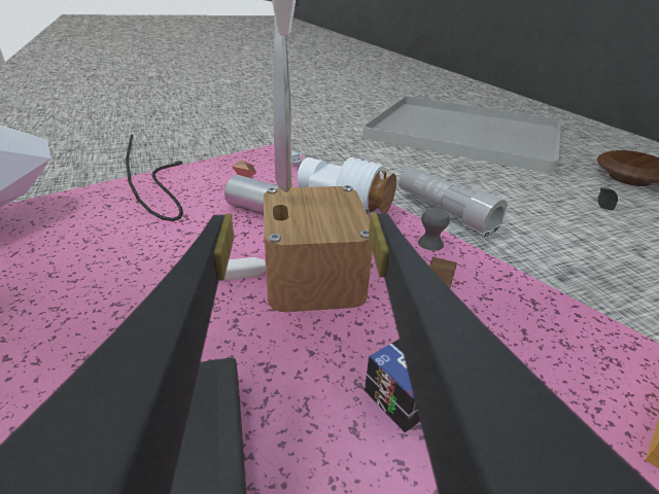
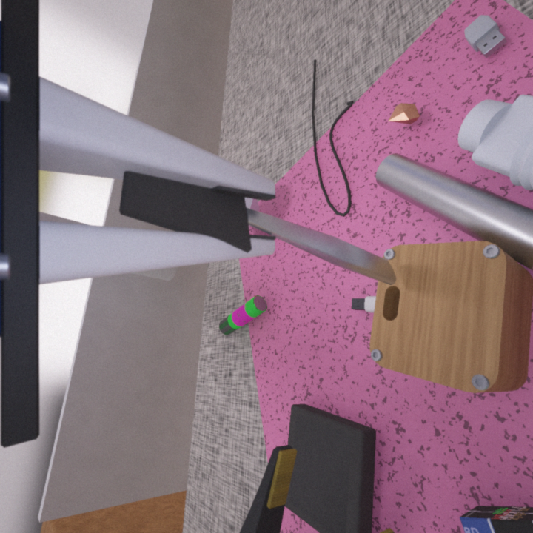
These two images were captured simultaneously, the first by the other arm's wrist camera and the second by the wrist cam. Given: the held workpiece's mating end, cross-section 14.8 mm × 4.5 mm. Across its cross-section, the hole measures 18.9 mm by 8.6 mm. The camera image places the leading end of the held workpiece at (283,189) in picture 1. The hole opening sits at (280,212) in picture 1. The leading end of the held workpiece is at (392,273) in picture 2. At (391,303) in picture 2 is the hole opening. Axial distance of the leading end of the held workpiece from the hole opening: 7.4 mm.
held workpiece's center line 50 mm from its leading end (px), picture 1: (281,102)
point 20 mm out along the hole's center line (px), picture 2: (370,296)
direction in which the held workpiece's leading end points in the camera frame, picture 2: [0.77, 0.23, 0.60]
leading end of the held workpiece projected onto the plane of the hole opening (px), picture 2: (399,276)
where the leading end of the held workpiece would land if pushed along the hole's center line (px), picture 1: (283,200)

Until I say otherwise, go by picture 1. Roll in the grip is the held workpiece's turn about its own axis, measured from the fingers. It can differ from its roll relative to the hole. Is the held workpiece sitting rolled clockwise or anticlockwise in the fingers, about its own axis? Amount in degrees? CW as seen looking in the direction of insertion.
anticlockwise, 28 degrees

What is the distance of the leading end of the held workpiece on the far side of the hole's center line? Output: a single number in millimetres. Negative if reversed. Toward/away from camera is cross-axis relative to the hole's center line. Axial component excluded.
15

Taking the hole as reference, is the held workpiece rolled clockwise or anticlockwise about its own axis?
anticlockwise

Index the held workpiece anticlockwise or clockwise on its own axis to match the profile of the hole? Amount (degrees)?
clockwise, 28 degrees
